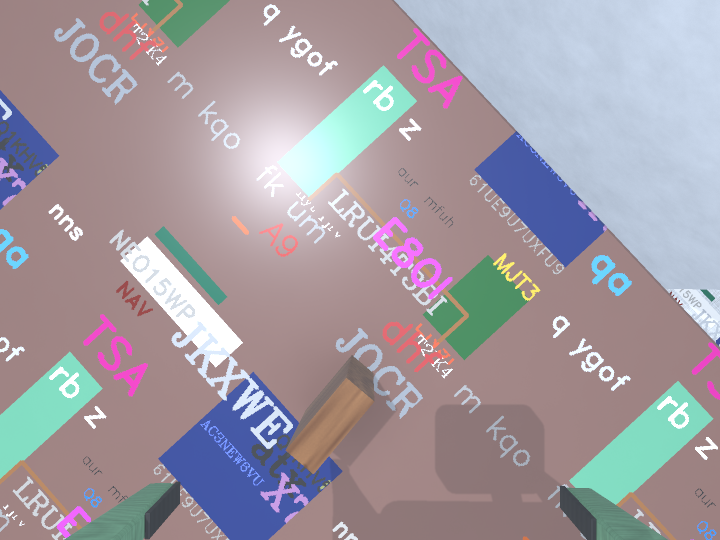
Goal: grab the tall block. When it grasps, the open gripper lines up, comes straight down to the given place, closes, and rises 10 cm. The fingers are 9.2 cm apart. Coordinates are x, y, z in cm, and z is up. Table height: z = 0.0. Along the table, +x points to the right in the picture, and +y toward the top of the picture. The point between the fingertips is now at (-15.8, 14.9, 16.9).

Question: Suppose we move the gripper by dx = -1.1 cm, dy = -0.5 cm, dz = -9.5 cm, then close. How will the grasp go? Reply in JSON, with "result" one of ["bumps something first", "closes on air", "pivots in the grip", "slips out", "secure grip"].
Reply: {"result": "closes on air"}

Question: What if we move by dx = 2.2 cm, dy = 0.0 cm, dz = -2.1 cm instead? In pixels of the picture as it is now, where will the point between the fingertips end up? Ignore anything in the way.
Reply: (444, 464)

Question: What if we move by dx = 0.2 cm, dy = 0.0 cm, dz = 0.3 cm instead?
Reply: (377, 499)
